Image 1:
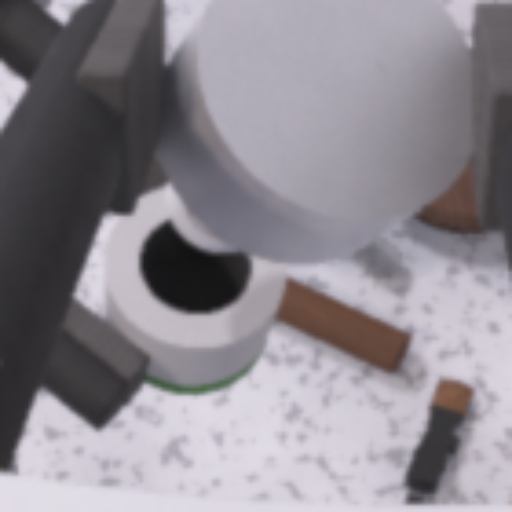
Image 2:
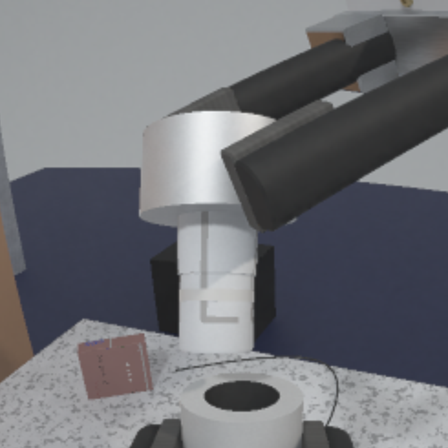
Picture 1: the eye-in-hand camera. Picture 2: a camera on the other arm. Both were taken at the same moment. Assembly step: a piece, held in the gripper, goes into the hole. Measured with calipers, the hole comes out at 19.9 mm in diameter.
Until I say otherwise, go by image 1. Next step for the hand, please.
Swing the piece's tail end 14° left and 8° farther from the camera, pivoting on its tip. Move the piece 0.2 cm left and 0.6 cm closer to the camera. Then push it straight in.
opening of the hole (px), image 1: (195, 263)
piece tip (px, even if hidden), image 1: (217, 202)
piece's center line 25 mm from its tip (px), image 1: (267, 152)
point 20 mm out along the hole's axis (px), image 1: (204, 211)
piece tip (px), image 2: (215, 351)
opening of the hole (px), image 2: (241, 395)
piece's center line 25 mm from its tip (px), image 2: (217, 251)
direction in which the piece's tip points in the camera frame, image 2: [-0.01, 1.00, 0.05]
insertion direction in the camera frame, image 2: [-0.01, 0.95, 0.32]
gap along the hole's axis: 1.3 cm
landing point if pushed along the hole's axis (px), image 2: (216, 396)
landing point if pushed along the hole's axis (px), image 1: (211, 234)

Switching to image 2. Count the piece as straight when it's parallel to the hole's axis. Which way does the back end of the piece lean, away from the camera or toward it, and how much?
Away from the camera, 15 degrees.

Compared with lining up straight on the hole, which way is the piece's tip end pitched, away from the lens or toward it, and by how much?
Toward the lens, 15°

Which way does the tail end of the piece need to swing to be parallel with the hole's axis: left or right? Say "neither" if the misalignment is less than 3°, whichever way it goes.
neither

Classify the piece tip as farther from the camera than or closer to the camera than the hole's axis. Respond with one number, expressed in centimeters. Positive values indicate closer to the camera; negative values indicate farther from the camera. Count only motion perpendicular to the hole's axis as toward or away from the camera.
0.1
